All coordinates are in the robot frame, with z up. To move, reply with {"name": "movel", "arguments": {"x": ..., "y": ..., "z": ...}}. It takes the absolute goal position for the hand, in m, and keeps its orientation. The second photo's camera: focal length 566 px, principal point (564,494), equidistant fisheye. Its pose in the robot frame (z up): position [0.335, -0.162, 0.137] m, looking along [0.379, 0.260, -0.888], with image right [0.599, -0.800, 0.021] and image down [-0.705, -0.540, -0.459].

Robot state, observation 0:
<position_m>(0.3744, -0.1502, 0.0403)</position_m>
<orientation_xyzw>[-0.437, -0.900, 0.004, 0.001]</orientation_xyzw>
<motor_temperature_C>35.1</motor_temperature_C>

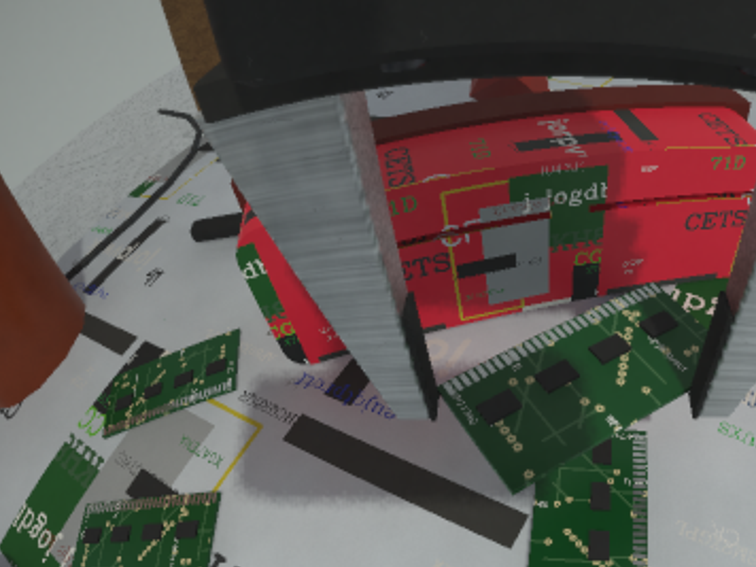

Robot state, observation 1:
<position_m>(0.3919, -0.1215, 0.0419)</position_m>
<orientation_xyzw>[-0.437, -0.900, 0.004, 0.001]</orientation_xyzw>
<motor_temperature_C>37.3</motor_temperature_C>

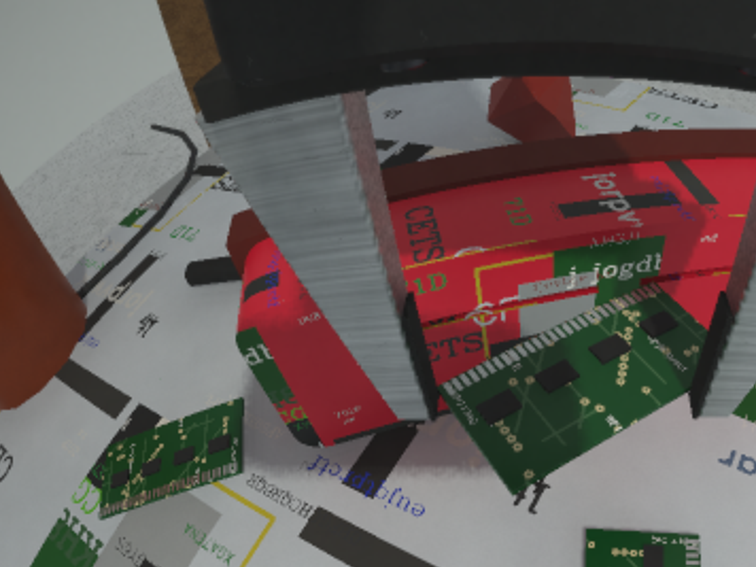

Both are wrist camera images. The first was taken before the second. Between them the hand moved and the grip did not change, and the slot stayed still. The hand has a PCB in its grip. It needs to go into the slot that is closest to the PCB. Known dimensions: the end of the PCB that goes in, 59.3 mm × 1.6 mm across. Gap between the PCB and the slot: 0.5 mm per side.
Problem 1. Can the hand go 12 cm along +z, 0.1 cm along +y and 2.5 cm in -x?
{"name": "movel", "arguments": {"x": 0.3669, "y": -0.1205, "z": 0.1619}}

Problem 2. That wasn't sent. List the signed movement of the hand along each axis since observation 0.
(0.0175, 0.0287, 0.0016)

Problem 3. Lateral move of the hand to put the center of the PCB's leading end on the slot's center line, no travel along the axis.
{"name": "movel", "arguments": {"x": 0.3810, "y": -0.1136, "z": 0.0371}}
